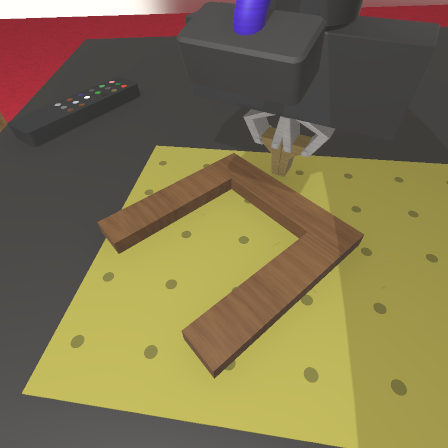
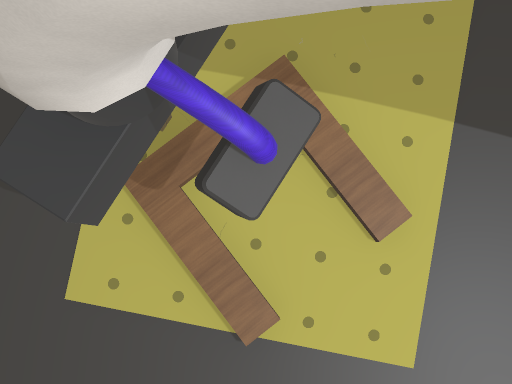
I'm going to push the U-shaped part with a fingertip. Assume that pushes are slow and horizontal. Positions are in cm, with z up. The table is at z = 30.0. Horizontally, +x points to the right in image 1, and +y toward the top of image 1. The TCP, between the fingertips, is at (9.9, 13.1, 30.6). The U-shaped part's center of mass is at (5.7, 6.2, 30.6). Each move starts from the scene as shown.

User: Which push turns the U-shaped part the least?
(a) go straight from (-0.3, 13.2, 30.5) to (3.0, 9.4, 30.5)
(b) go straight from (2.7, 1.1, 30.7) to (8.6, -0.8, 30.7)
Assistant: (a)
